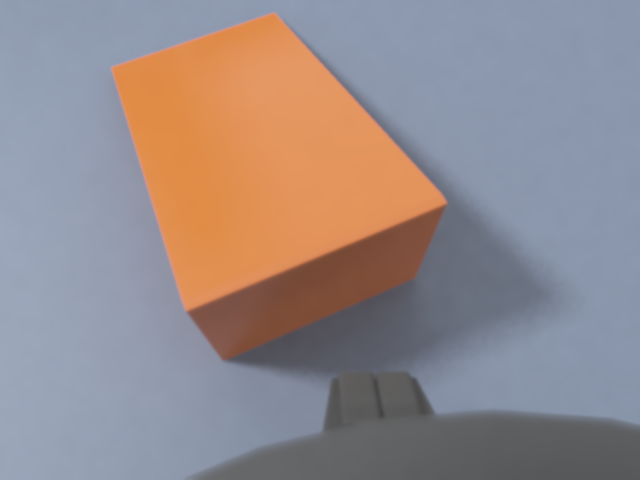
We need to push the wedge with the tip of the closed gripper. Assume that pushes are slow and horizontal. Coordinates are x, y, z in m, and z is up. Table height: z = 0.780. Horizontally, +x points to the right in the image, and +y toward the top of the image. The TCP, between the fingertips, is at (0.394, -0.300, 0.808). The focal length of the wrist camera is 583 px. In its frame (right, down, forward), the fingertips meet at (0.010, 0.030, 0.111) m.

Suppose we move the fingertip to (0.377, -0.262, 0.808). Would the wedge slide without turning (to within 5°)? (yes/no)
yes

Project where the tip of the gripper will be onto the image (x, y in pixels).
(288, 215)

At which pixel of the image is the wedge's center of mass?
(266, 182)

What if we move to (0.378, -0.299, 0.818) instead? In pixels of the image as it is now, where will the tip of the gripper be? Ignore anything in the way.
(287, 383)
